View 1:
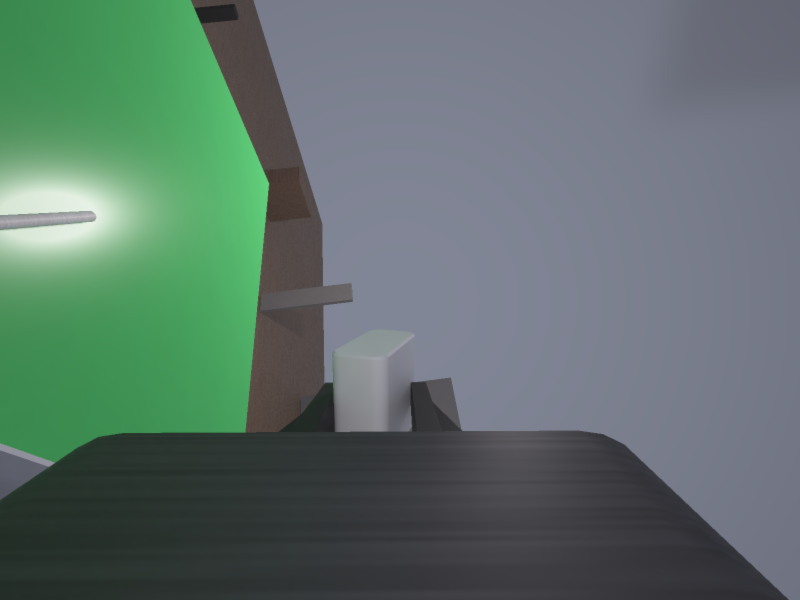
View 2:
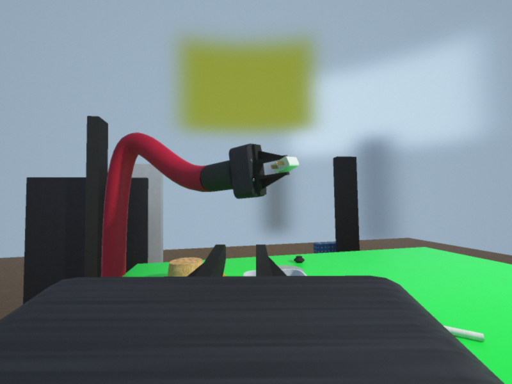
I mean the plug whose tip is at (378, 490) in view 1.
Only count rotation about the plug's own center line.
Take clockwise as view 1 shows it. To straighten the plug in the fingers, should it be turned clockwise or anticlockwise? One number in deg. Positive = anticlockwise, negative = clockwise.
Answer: 19.2
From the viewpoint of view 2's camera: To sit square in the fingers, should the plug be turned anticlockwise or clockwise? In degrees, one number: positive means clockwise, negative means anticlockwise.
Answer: 19.2
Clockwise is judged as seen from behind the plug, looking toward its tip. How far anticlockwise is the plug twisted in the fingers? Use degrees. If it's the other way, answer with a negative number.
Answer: -19.2
